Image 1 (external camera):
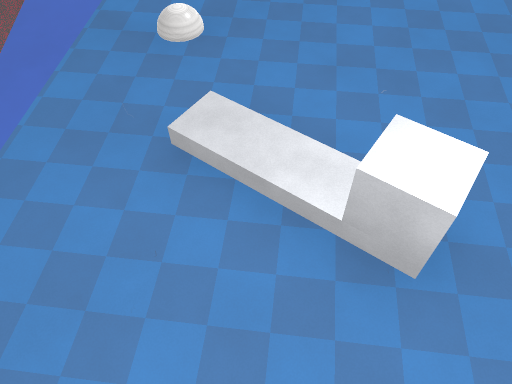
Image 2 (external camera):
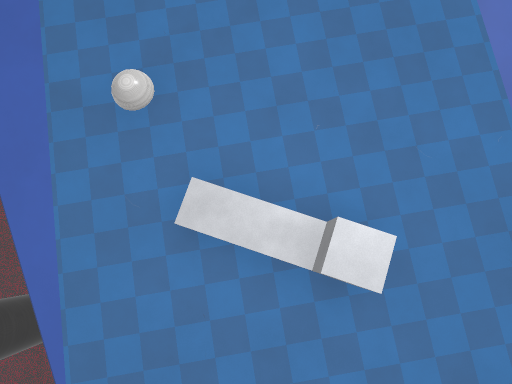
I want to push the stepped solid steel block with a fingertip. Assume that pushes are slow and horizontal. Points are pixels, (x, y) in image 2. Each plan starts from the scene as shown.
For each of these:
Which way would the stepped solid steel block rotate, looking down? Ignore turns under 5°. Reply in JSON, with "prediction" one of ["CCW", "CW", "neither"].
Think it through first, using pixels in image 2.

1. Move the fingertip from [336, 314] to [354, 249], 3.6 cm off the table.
Center of mass: [305, 240]
Looking along the push, its line passes 3.1 cm right of the center of mass.
Pushing on the right turns it counterclockwise.
Answer: {"prediction": "CCW"}

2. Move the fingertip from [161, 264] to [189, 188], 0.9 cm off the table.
Center of mass: [305, 240]
Looking along the push, its line passes 9.7 cm left of the center of mass.
Pushing on the left turns it clockwise.
Answer: {"prediction": "CW"}
